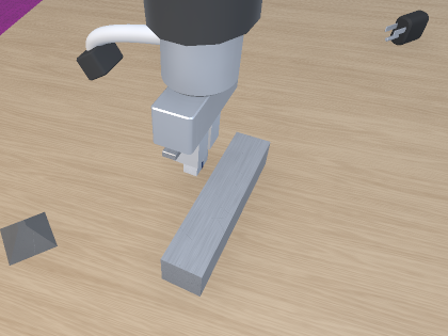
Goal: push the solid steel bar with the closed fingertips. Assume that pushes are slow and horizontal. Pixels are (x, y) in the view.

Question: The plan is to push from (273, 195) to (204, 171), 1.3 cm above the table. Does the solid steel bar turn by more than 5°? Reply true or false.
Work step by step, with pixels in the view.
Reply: In the view, it goes mostly left.
The center of mass is at (220, 204).
The push's line passes above the center of mass.
Pushing left, above the center of mass, turns it counterclockwise.
Answer: true
